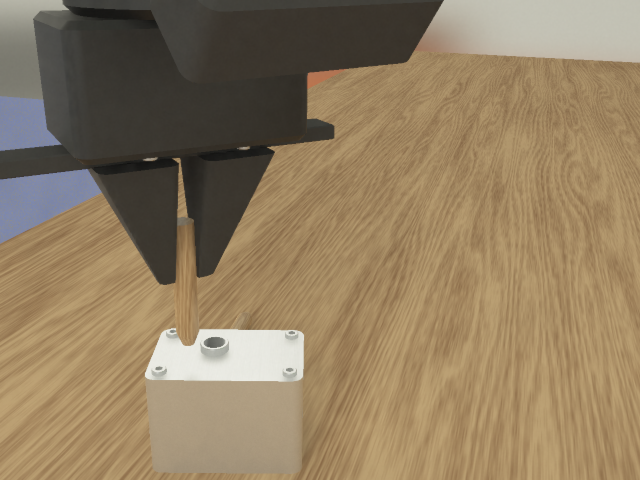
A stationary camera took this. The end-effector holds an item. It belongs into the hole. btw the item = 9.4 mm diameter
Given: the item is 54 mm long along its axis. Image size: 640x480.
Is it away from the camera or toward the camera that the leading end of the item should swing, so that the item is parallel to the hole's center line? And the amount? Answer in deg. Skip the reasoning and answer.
0.0°

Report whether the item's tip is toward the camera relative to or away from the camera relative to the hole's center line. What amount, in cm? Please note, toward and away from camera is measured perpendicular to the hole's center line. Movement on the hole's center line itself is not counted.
toward, 0.96 cm
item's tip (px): (188, 343)
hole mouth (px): (214, 342)
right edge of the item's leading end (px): (194, 342)
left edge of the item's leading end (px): (182, 343)
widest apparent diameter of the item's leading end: 12 px
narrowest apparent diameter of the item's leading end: 6 px
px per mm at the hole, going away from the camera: 1.2
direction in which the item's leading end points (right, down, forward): [-0.02, 0.93, 0.36]
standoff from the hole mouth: 0.61 cm
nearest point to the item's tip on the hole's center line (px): (214, 329)
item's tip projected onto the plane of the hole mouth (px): (189, 355)
